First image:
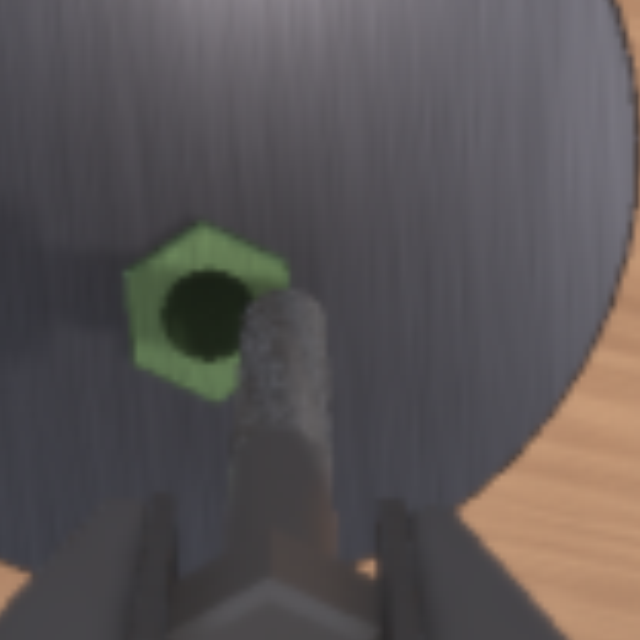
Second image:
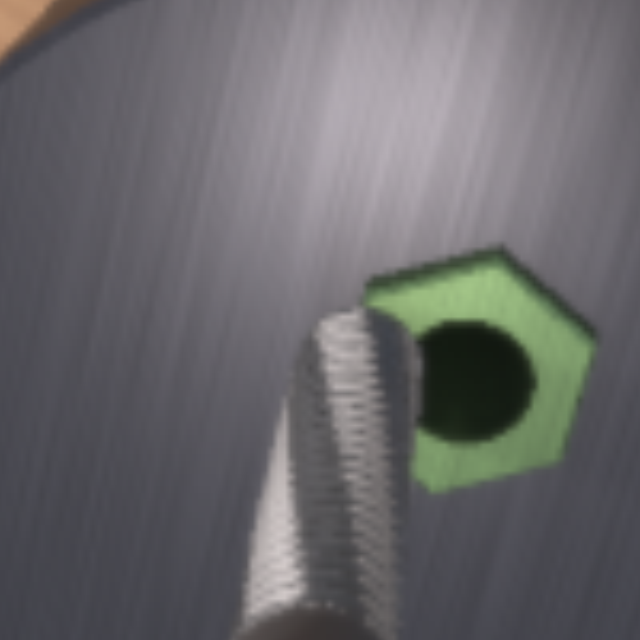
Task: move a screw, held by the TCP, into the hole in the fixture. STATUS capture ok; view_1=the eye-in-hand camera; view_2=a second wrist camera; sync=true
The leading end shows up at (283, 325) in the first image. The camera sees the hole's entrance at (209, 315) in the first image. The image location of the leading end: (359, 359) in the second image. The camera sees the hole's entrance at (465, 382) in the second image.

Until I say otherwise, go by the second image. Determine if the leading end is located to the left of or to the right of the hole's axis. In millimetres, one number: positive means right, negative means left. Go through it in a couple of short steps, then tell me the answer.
Leading end at (359, 359), hole at (465, 382)
Gap along the axis ≈ 1.6 mm
Pushed straight in, it lands at (362, 346)
Its miss has a component of 107.1 px left
Scale that way ≈ 15.49 px/mm
Offset = 107.1 / 15.49 = 6.9 mm
Final answer: -6.9
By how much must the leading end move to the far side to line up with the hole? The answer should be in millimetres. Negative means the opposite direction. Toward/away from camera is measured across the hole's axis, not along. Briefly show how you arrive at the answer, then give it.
The second image: leading end at (359, 359), hole at (465, 382)
The first image: leading end at (283, 325), hole at (209, 315)
Let g be the gap along the axis, d the offset away from the second image's camera, and s the offset to the right in the second image
s ≈ -6.9 mm
In the second image it looks -0.9 mm out along the axis: 0.53 g + 0.84 d + 0.05 s = -0.9
In the first image it looks 0.2 mm out along the axis: 0.31 g - 0.91 d + 0.27 s = 0.2
Solving: g = 1.7 mm, d = -1.7 mm
Final answer: 1.7
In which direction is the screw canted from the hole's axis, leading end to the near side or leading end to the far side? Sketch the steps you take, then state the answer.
If it were straight, the screw would be seen about 32° from end-on
It's seen about 28° from end-on
Its rear end leans 32 - 28 = 4° to the near side, so its leading end points to the far side
Final answer: far side
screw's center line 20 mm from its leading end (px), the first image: (281, 418)
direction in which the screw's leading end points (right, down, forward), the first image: [0.05, -0.25, 0.97]
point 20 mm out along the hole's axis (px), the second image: (444, 593)
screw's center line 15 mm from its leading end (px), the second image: (338, 495)
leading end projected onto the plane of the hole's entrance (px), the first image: (283, 320)
